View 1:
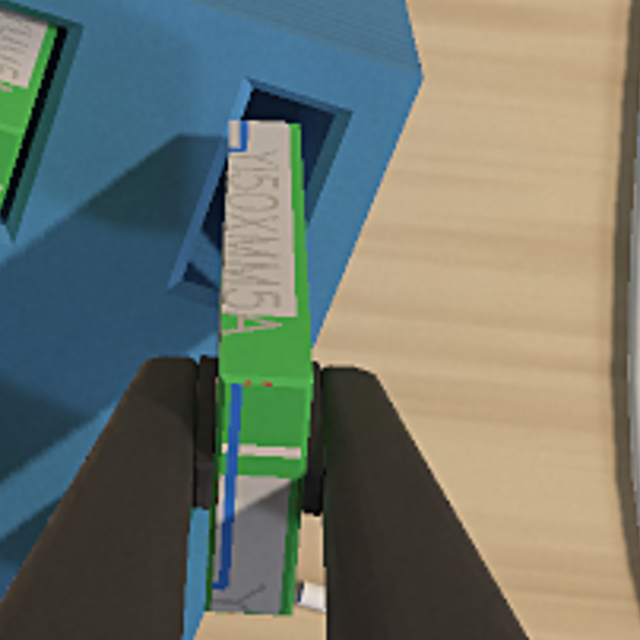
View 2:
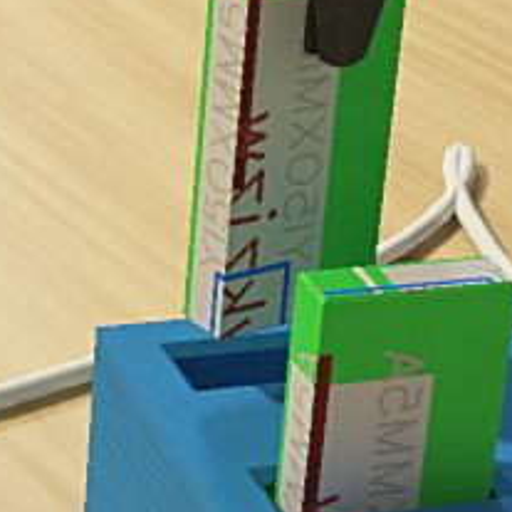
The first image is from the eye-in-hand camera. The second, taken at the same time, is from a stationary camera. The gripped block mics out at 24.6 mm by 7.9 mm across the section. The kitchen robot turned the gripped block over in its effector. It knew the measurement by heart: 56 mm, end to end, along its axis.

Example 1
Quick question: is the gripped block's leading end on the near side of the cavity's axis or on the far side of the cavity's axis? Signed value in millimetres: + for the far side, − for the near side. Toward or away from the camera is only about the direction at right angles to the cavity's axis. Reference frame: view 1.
-1.7

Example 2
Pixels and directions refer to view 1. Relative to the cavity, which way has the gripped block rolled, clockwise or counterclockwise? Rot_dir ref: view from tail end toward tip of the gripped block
counterclockwise

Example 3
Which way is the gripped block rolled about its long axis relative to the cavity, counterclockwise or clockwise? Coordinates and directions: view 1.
counterclockwise

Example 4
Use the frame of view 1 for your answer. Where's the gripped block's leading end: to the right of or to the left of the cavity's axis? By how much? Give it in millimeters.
right, 0.2 mm
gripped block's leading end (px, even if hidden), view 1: (258, 216)
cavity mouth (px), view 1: (257, 204)
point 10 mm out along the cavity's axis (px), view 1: (256, 241)
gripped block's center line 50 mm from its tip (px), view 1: (257, 461)
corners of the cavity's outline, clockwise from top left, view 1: (252, 92), (336, 119), (261, 310), (181, 285)
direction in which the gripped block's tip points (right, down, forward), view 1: [0.01, -0.38, 0.92]
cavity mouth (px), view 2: (284, 356)
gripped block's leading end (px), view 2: (278, 310)
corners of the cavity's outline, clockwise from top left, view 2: (173, 347), (363, 329), (394, 364), (200, 384)
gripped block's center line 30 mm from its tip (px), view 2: (299, 95)
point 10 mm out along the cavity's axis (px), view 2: (291, 287)
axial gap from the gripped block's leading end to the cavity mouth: 7.0 mm
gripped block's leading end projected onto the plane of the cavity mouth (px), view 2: (273, 358)
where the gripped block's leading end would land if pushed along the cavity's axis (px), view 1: (258, 191)

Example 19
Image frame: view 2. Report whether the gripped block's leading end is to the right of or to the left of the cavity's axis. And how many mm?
left, 1.4 mm

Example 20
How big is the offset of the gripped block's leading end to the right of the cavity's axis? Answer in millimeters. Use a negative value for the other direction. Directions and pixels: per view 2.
-1.4
